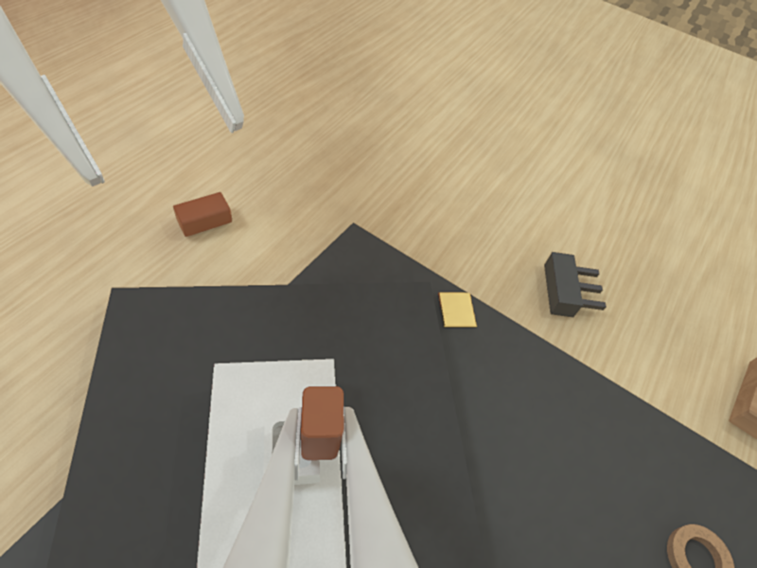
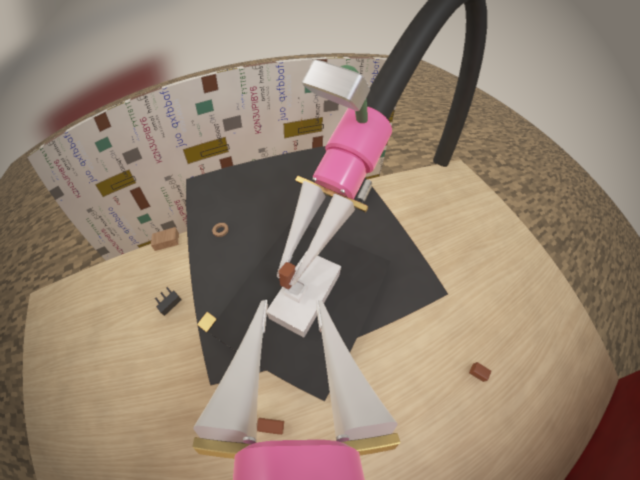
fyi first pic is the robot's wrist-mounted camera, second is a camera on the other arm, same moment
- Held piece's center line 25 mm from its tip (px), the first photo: [322, 414]
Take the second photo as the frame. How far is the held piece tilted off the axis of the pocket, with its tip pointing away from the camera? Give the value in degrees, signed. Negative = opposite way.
-3
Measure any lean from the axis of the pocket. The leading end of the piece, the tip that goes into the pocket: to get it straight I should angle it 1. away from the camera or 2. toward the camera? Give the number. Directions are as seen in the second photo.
1
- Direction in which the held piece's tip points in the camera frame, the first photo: [-0.13, 0.54, 0.83]
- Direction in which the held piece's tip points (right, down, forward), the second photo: [-0.05, 0.64, 0.77]
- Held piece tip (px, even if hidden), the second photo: [288, 282]
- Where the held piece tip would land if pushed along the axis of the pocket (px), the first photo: [319, 440]
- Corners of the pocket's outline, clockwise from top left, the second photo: [294, 279], [305, 284], [297, 296], [287, 290]
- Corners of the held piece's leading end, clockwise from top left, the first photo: [303, 415], [336, 415], [336, 458], [302, 459]
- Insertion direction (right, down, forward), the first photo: [-0.12, 0.58, 0.81]
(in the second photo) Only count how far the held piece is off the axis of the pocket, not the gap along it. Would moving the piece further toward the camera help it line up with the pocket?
Yes
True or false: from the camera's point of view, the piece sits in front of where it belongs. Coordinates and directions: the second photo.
False
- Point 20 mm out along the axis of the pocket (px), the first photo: [290, 424]
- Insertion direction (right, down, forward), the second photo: [-0.04, 0.60, 0.80]
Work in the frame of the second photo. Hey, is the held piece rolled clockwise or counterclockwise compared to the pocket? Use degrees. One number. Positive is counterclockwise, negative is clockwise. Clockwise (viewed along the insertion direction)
-3
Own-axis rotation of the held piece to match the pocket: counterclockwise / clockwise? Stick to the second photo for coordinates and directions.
Counterclockwise
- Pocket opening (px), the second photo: [296, 287]
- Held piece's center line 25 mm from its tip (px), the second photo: [287, 270]
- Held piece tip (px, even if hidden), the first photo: [319, 436]
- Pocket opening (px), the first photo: [291, 443]
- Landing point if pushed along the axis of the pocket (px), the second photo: [288, 284]
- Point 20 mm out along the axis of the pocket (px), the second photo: [295, 279]
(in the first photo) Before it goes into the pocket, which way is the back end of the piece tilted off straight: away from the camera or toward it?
The back end is tilted 3° toward the camera.
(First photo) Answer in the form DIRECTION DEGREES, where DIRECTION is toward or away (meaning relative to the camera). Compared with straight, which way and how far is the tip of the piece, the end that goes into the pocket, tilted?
away 3
